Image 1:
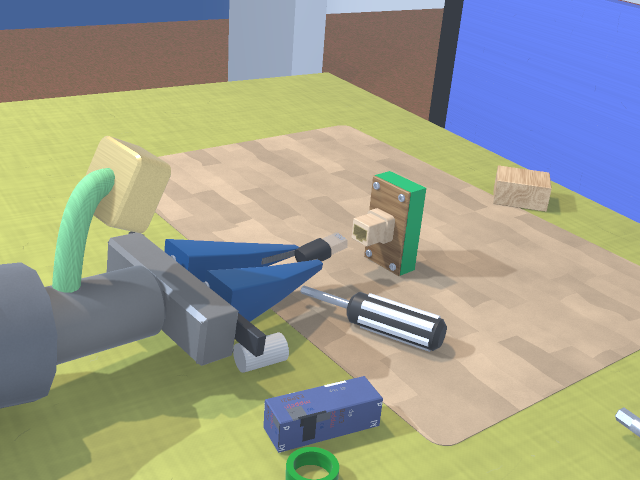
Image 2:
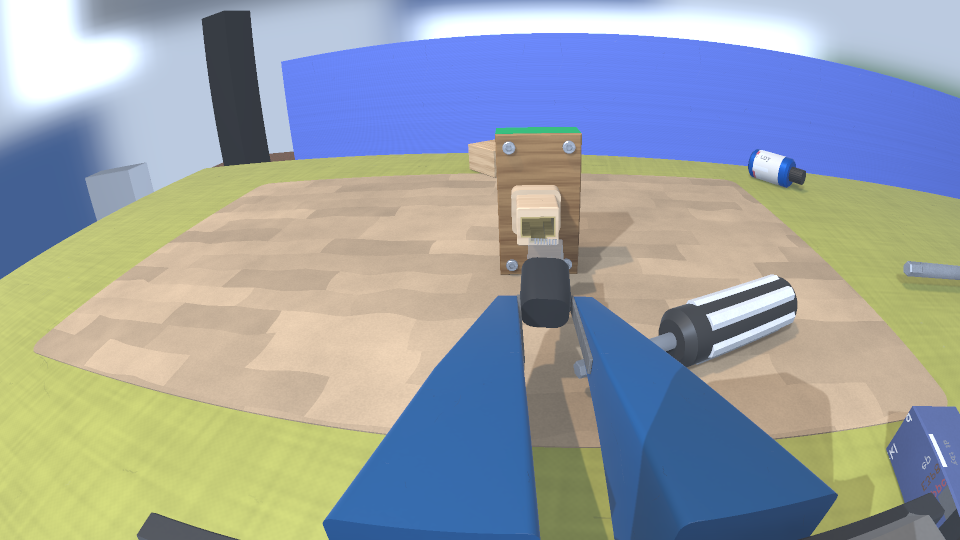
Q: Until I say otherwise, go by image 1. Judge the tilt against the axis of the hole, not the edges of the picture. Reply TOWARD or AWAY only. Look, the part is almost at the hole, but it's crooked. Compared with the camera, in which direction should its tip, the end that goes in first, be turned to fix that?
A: AWAY
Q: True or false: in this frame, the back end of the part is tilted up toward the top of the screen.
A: False
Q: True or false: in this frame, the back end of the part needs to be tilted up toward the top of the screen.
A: True
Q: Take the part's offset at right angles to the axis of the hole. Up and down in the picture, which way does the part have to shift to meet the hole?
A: Up
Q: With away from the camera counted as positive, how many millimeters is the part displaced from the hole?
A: -1.2 mm
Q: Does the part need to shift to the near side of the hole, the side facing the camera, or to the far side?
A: far
